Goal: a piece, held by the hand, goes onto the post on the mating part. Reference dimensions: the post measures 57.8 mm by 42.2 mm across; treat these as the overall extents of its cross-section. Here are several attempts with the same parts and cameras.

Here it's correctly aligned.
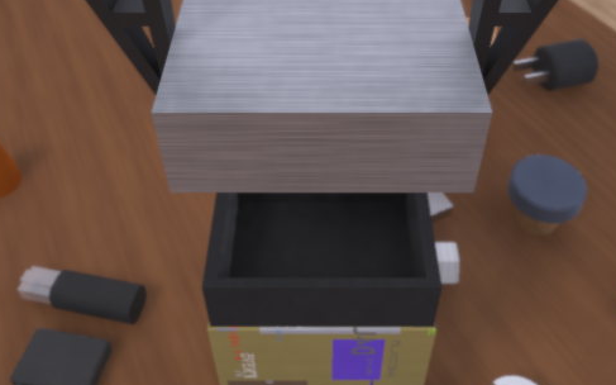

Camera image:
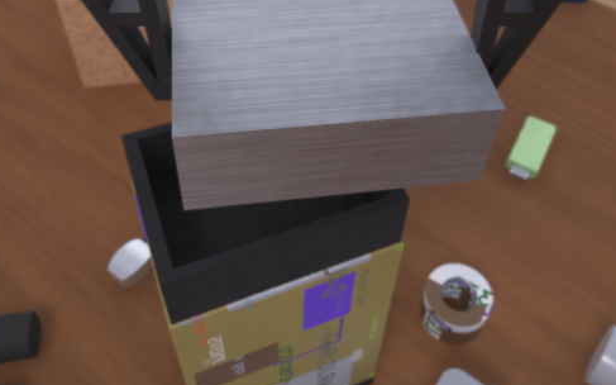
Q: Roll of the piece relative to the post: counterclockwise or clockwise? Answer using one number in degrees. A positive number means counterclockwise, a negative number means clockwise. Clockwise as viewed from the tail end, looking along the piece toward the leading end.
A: -13

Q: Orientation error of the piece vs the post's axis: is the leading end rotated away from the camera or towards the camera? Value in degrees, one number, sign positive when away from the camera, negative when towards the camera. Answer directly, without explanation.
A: -1

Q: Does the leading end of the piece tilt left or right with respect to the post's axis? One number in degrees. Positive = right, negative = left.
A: -1

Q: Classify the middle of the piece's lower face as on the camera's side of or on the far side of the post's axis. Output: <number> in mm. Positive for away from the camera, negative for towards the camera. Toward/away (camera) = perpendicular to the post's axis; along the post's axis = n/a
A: 4.3

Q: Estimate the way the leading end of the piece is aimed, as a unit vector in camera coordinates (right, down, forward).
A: [-0.05, 0.71, 0.71]

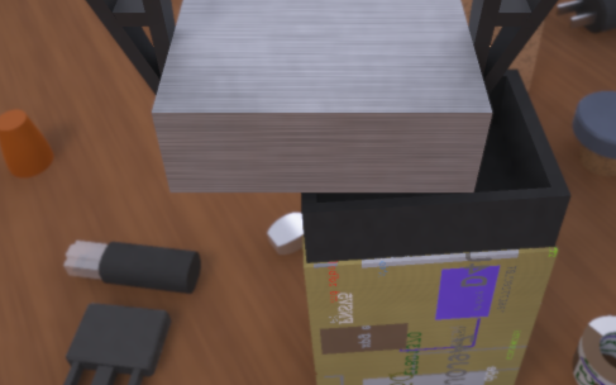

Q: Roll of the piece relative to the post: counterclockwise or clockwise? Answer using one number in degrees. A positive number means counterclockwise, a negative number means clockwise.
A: -3

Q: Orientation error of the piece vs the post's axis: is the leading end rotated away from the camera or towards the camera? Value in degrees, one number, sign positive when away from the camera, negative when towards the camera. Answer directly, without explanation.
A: 0

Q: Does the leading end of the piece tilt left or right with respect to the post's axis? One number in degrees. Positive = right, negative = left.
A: -3

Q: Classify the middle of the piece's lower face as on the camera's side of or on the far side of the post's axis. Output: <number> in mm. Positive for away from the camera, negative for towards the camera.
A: -3.4

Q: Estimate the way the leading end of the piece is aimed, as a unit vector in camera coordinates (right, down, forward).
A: [0.00, 0.75, 0.66]

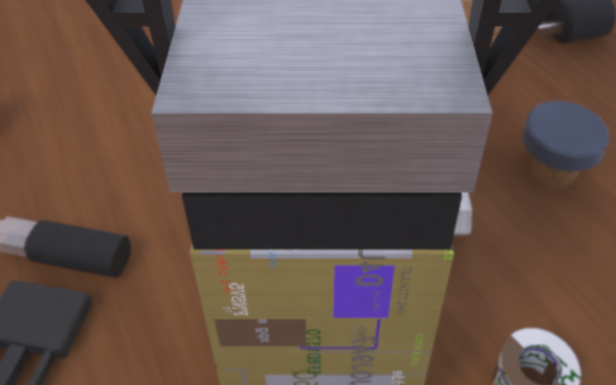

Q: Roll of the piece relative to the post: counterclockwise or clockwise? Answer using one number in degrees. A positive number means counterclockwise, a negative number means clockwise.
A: 0

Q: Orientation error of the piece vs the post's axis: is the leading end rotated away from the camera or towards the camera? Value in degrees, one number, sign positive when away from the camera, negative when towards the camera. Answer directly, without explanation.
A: 0

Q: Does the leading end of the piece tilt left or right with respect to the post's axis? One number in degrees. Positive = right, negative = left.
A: 0

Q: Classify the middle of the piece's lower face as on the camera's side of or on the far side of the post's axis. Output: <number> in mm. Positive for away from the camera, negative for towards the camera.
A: 0.0

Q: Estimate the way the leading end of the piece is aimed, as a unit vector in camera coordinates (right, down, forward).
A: [0.00, 0.75, 0.66]

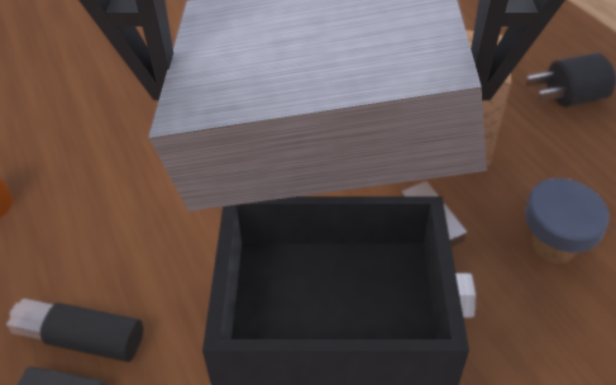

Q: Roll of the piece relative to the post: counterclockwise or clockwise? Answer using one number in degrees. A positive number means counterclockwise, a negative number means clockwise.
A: 0

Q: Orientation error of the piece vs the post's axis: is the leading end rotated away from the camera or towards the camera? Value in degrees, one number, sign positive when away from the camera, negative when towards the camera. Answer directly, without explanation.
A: 0

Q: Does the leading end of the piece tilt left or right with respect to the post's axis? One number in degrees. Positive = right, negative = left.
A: 12

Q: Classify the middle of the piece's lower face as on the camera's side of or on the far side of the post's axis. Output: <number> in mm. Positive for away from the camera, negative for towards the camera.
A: 17.5

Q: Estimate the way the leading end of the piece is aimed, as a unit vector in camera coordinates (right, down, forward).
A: [0.20, 0.74, 0.64]

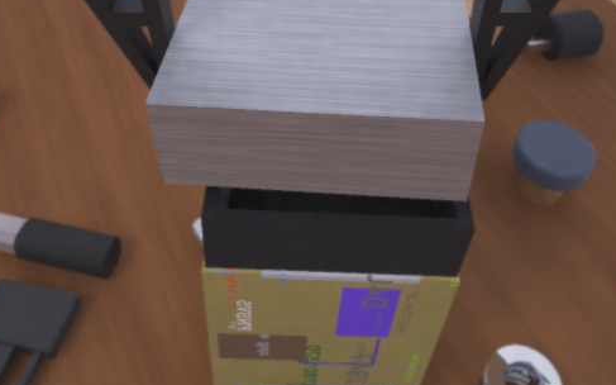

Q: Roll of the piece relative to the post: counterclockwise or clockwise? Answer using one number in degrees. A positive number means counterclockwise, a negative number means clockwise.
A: -4

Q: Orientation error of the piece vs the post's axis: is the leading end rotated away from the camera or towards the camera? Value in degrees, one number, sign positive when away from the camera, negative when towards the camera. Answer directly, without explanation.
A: -1

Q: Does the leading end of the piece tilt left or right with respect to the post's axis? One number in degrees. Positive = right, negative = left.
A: 4

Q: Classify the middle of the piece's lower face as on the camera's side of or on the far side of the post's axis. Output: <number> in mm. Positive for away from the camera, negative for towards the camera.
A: 1.9

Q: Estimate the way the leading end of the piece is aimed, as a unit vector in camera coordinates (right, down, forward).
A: [0.00, 0.75, 0.66]

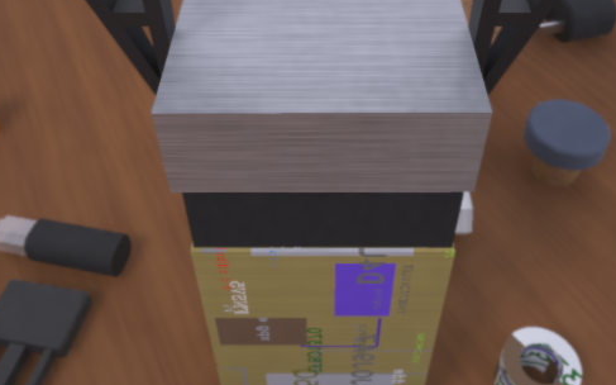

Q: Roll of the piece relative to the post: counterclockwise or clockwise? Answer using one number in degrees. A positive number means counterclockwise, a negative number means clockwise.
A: 0

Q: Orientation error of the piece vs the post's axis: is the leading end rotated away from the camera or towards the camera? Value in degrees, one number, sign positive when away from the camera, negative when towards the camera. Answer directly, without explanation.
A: 0

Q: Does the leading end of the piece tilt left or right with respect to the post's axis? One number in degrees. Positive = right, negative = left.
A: 0

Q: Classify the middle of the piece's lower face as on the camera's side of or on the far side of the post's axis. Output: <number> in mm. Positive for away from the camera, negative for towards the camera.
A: 0.0

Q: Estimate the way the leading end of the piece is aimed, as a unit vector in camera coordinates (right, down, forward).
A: [0.00, 0.75, 0.66]

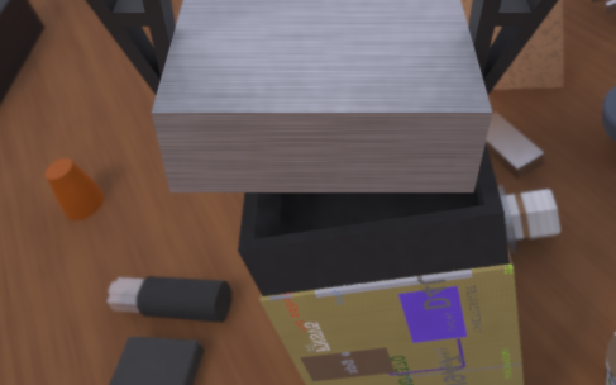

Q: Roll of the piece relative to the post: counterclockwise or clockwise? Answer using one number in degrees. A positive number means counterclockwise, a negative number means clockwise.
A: 0

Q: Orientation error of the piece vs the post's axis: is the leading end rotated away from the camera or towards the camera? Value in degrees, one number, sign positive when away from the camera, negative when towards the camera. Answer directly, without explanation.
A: 4

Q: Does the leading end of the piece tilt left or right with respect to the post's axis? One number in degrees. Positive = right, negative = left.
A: -13

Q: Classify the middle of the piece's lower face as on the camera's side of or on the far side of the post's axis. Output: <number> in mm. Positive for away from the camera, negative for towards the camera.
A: 3.0

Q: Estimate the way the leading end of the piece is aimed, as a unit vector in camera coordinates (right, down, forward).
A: [0.00, 0.75, 0.66]
